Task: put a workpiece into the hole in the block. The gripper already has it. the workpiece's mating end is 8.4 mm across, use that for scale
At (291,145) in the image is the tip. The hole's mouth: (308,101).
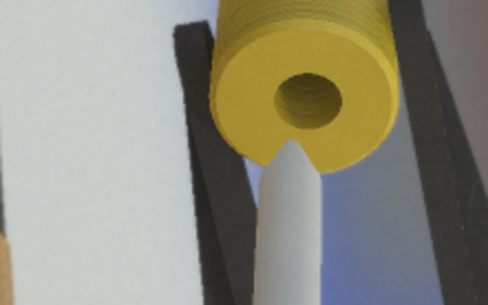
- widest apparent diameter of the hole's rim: 68 px
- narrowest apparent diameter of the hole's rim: 56 px
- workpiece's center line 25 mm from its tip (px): (287,277)
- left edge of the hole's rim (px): (273,100)
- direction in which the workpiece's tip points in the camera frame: [0.01, -0.68, 0.73]
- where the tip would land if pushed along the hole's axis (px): (293,96)
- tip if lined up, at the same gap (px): (306,150)
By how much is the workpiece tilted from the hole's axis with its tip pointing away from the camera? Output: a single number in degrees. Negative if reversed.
-6
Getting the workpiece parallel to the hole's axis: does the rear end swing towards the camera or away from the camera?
towards
